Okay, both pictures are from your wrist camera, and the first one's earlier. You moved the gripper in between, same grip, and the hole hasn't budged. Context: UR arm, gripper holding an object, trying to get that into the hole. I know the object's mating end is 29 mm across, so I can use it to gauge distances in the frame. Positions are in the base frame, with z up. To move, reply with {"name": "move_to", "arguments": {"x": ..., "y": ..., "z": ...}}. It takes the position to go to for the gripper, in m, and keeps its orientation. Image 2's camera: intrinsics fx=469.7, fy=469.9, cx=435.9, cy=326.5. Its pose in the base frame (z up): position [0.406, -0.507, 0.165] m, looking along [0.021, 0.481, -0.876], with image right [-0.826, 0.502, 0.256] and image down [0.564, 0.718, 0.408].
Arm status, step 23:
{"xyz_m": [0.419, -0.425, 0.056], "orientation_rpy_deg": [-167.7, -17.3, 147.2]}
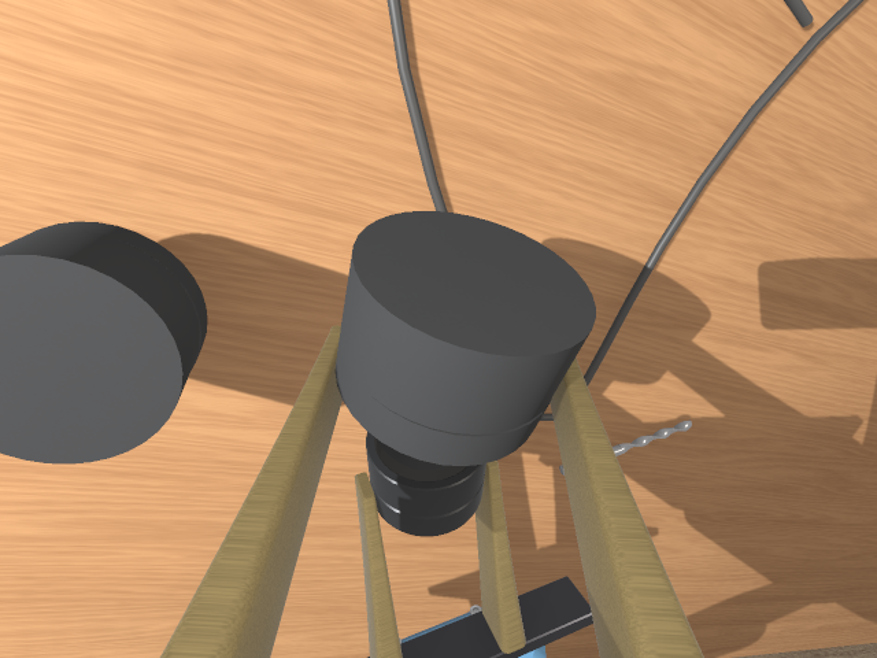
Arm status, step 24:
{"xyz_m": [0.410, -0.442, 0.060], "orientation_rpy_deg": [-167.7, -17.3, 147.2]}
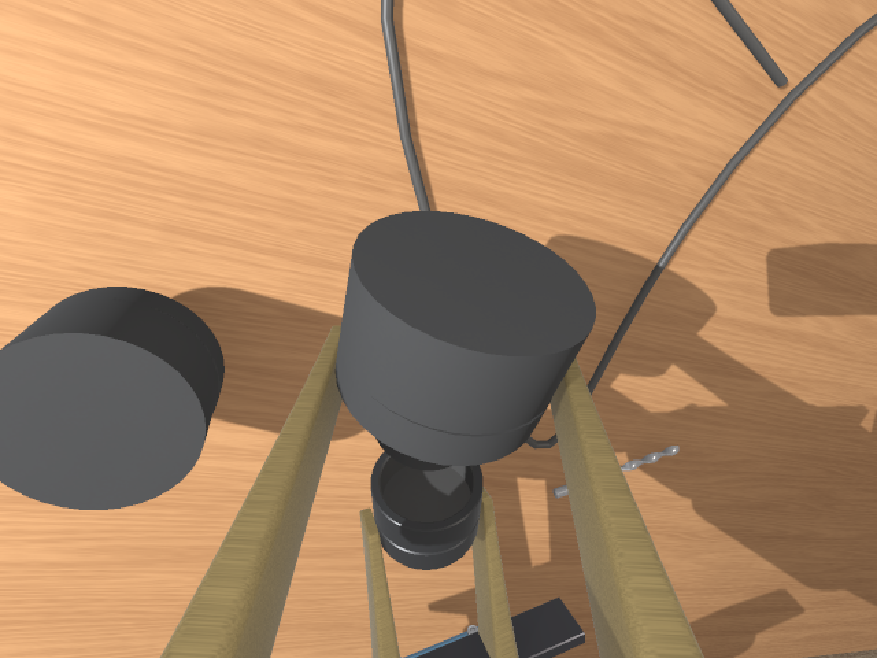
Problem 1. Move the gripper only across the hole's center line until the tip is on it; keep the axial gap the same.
{"name": "move_to", "arguments": {"x": 0.408, "y": -0.441, "z": 0.059}}
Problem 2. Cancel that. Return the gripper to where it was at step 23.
{"name": "move_to", "arguments": {"x": 0.419, "y": -0.425, "z": 0.056}}
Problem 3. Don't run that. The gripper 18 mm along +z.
{"name": "move_to", "arguments": {"x": 0.410, "y": -0.442, "z": 0.078}}
